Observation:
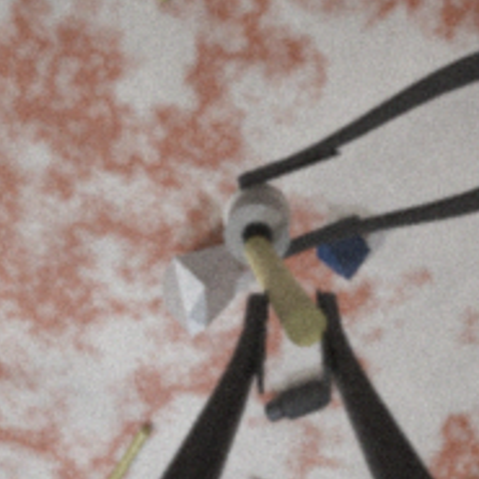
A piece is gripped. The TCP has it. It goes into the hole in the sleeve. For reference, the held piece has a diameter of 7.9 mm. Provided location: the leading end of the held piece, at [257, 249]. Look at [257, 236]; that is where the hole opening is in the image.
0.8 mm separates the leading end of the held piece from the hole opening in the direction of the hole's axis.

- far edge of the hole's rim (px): [256, 251]
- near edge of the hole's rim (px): [257, 220]
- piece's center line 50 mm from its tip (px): [290, 302]
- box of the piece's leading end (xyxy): [244, 236, 271, 262]
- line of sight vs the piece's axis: 15°
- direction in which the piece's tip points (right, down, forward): [-0.29, -0.31, 0.91]
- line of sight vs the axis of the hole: 16°
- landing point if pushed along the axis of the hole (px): [257, 248]

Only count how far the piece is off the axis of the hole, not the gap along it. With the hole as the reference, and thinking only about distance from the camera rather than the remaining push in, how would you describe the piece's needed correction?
Closer to the camera

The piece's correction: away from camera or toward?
Toward the camera.

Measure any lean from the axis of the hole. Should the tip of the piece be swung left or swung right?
It should be swung right.

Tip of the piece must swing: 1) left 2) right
2

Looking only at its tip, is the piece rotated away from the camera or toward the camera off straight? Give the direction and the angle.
Away from the camera, 5°

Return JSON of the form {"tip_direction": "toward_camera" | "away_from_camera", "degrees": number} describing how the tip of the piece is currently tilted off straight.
{"tip_direction": "away_from_camera", "degrees": 5}
